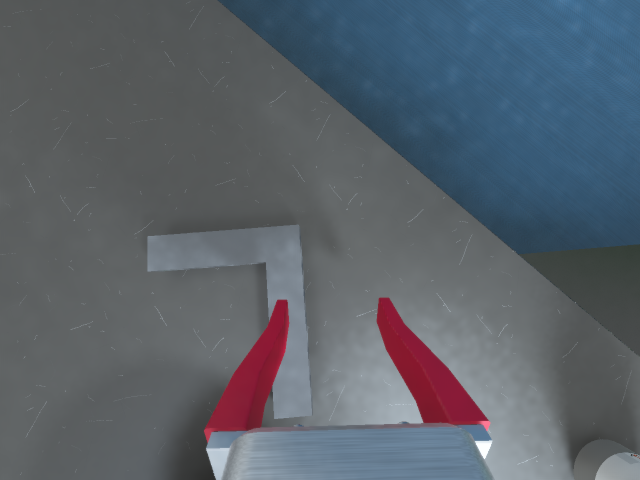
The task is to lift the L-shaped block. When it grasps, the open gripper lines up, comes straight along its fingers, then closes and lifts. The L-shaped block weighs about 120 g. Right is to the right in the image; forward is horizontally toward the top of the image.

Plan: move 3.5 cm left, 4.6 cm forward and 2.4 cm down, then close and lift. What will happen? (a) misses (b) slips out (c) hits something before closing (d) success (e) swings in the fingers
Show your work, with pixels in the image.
Open fingertips: (247, 245) and (323, 244)
Their height above the table: 2.7 cm
Way in: clear.
Between the pads: nothing. They close 0.4 cm short of it.
Answer: a

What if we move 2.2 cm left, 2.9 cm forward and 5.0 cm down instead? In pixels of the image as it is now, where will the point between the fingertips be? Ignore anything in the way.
(304, 267)

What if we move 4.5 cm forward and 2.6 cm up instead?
(335, 238)

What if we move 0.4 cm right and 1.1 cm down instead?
(337, 308)

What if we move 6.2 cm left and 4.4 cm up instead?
(210, 326)
